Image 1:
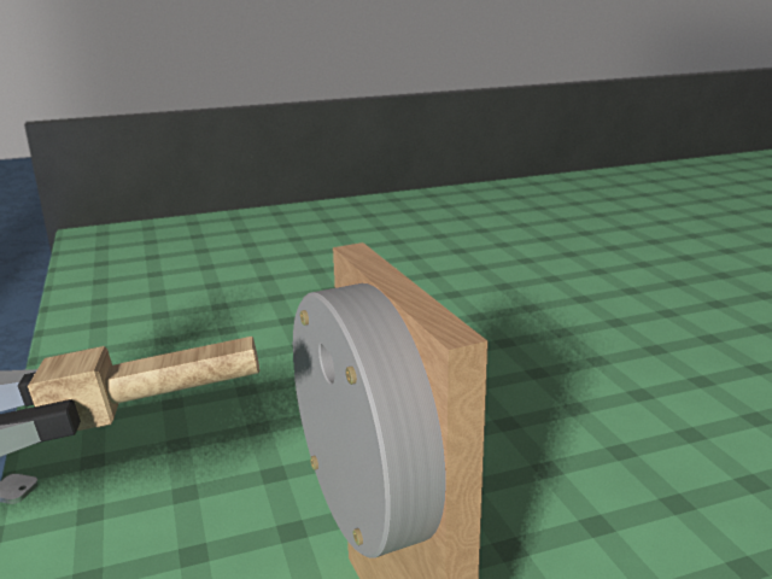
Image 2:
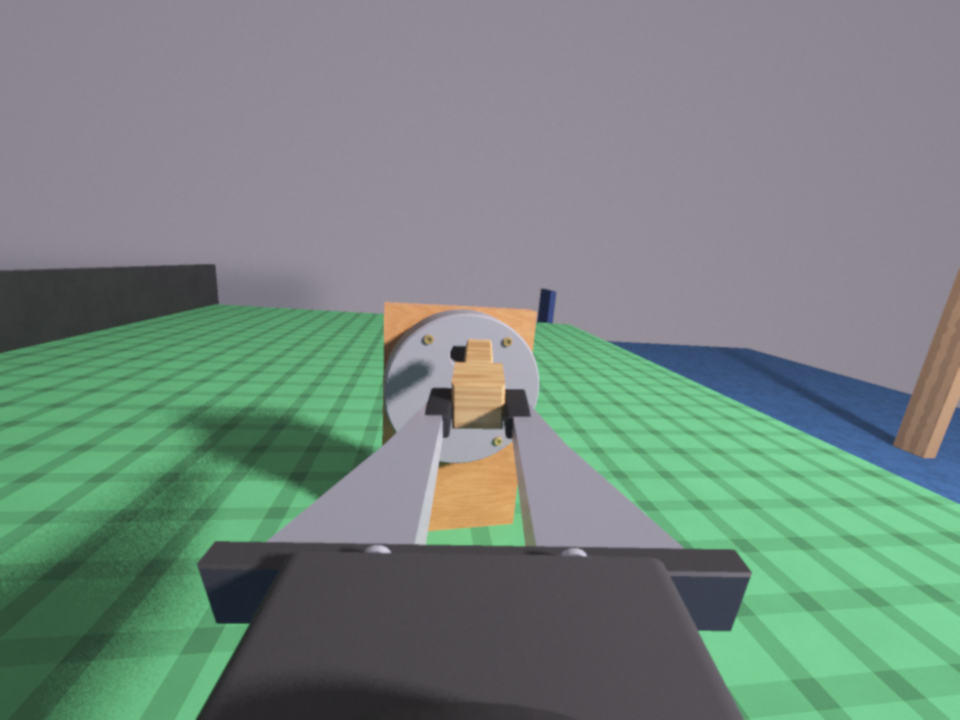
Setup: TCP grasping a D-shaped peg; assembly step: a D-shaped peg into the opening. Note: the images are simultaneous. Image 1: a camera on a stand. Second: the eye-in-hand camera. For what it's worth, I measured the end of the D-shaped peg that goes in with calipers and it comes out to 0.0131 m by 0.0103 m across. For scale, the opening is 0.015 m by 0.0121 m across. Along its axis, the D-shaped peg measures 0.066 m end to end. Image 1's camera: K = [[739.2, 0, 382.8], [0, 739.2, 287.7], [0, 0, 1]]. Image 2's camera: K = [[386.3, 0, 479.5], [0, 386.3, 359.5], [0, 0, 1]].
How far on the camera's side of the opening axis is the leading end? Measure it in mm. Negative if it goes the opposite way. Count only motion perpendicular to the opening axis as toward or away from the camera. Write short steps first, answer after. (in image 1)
Image 1: leading end at (255, 352), opening at (326, 361)
Image 2: leading end at (479, 346), opening at (462, 354)
Let g be the gap along the axis, d the offset away from image 1's camera, and s the offset downward in image 1
s ≈ -7.9 mm
In image 1 it looks 21.5 mm out along the axis: 0.96 g + 0.27 d = 21.5
In image 2 it looks 9.1 mm across the axis (right is positive): -0.98 d - 0.18 s = 9.1
Solving: g = 24.6 mm, d = -7.8 mm
Final answer: 7.8
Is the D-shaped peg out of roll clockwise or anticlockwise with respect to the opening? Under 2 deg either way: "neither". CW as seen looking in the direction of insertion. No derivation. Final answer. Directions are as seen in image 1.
anticlockwise
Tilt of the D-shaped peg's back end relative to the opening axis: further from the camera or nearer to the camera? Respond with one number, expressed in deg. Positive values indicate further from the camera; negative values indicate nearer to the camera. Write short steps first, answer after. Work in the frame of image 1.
If it were straight, the D-shaped peg would be seen about 79° from end-on
It's seen about 94° from end-on
Its back end leans 94 - 79 = 15° further from the camera, so its leading end points nearer to the camera
Final answer: 15
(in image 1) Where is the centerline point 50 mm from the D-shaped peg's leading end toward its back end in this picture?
(97, 386)
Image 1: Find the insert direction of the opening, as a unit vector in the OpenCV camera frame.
[0.91, -0.18, 0.36]
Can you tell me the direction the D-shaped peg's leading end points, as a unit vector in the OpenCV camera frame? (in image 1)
[0.97, -0.20, 0.12]
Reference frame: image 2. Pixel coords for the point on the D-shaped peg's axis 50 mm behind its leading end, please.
(478, 387)
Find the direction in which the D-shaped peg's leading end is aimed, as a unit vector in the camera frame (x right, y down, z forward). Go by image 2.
[0.00, -0.36, 0.93]
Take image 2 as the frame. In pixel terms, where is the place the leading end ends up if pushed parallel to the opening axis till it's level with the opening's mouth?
(469, 336)
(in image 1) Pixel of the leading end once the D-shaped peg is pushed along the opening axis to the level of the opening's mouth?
(327, 337)
